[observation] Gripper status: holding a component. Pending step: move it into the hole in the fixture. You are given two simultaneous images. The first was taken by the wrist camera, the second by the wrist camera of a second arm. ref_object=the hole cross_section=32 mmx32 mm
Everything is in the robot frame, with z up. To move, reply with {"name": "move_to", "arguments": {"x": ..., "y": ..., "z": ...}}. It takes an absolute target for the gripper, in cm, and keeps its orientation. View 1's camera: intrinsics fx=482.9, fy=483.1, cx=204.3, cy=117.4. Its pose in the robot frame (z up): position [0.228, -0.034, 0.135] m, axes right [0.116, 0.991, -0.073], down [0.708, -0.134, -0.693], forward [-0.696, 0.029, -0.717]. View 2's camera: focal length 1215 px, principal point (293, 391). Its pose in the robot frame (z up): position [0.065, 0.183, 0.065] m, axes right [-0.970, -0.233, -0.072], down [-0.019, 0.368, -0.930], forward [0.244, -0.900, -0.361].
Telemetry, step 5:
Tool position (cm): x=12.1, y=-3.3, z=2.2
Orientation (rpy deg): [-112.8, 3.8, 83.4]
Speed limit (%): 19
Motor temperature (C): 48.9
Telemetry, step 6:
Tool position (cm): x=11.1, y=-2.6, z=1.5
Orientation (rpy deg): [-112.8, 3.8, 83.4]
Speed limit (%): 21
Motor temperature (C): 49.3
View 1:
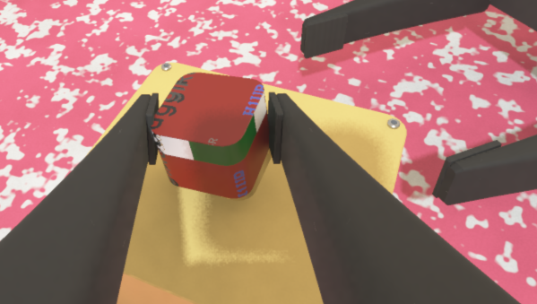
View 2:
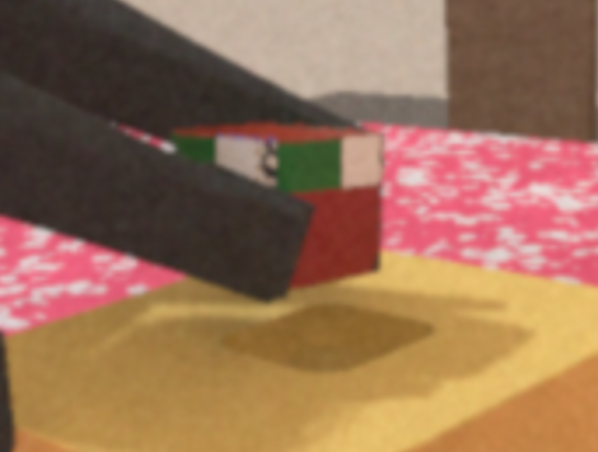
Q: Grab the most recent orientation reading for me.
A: [-112.8, 3.8, 83.4]

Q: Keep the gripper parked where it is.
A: {"name": "move_to", "arguments": {"x": 11.1, "y": -2.6, "z": 1.5}}

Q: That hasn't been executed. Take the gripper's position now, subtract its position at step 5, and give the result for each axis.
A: x=-1.0, y=0.7, z=-0.7
